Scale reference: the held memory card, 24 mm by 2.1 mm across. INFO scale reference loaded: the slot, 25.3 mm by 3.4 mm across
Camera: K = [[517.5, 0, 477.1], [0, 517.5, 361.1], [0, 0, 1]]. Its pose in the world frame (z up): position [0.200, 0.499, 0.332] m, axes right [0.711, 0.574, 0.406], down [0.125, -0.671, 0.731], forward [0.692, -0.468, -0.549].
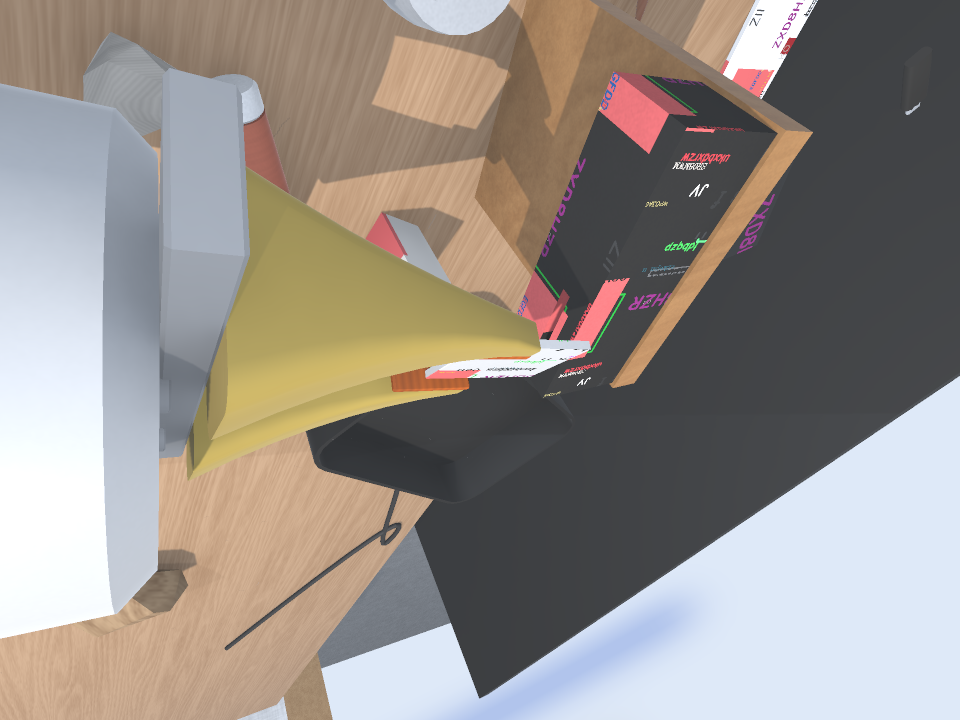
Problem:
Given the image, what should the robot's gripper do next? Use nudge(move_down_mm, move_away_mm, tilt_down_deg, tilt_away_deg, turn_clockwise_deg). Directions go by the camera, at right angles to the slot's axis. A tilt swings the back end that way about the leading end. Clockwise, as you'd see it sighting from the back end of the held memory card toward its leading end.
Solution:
nudge(-9.3, 14.4, 9, 6, -26)

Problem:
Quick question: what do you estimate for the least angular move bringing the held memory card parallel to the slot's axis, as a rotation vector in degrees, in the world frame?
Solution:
[-1, 3, 10]

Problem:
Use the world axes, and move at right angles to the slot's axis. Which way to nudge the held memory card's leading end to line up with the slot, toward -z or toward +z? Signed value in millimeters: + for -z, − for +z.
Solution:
16.3

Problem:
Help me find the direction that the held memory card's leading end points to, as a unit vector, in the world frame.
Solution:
[0.97, 0.24, 0.05]

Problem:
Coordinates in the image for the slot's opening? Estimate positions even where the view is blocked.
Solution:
(550, 326)

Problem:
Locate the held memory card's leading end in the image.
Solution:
(558, 360)

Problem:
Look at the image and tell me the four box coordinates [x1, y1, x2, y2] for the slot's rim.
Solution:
[534, 288, 569, 359]

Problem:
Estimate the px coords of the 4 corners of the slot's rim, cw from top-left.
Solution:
(563, 288), (569, 297), (539, 359), (534, 351)

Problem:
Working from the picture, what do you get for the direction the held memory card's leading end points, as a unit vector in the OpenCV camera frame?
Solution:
[0.85, 0.00, 0.53]

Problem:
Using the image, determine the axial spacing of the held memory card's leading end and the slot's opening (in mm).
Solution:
9.5

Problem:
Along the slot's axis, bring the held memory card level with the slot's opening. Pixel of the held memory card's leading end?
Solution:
(587, 354)

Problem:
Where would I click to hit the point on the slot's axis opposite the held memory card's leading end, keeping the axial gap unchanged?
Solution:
(522, 330)

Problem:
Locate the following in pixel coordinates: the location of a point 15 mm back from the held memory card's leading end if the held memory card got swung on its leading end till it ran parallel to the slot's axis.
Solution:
(507, 369)

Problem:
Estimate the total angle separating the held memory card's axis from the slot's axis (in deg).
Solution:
11

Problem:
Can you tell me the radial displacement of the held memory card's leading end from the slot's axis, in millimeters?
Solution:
17.1
